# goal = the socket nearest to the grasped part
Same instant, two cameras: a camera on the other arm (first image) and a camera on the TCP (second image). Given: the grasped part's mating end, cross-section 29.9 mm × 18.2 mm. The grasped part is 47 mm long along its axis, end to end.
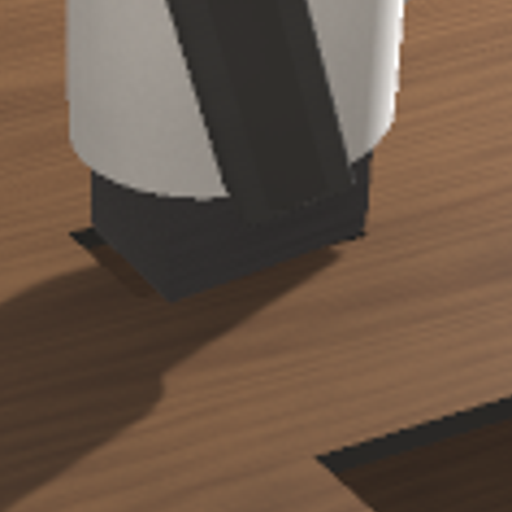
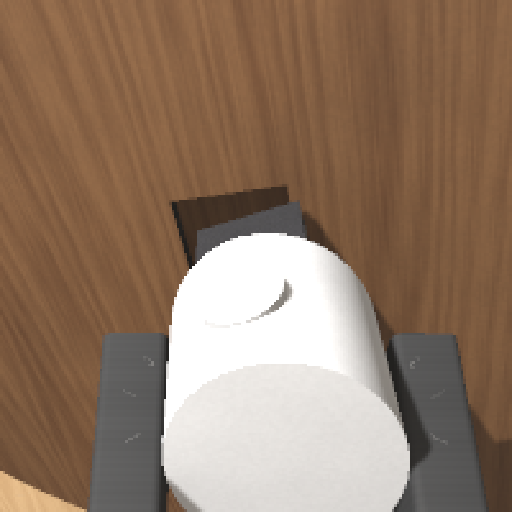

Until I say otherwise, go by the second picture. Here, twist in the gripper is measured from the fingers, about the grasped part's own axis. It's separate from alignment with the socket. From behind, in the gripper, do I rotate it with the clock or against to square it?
with

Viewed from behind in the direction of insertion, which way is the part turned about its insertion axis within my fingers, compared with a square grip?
Anticlockwise

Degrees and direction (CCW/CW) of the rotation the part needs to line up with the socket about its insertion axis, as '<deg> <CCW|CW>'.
5 CW

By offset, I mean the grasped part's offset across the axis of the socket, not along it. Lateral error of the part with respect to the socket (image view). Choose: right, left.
Right

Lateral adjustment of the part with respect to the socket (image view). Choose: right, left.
Left

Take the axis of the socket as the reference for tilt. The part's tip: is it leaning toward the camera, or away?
away

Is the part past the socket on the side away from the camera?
No

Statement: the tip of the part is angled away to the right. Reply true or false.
false

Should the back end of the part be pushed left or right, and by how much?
Left, 9°
